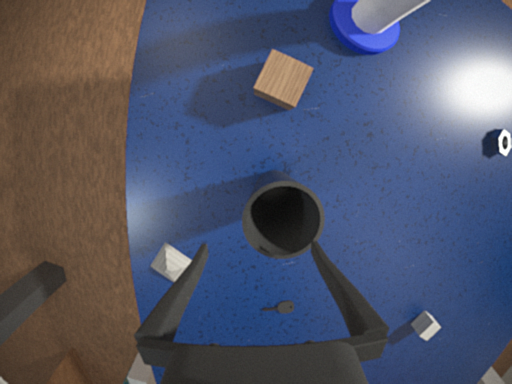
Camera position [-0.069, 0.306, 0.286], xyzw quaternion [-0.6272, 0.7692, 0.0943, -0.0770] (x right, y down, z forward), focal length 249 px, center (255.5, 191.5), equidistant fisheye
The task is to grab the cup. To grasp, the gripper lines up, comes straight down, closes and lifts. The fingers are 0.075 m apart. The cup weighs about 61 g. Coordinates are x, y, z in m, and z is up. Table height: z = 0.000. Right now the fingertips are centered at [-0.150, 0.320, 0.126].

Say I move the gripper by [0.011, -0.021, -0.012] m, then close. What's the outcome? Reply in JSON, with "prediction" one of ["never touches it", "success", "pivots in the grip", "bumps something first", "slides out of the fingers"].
{"prediction": "never touches it"}

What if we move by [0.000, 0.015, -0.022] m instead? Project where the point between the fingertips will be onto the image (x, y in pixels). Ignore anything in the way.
[240, 240]

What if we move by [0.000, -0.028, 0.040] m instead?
[307, 271]

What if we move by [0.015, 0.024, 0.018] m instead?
[218, 247]

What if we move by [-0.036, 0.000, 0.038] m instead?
[270, 322]
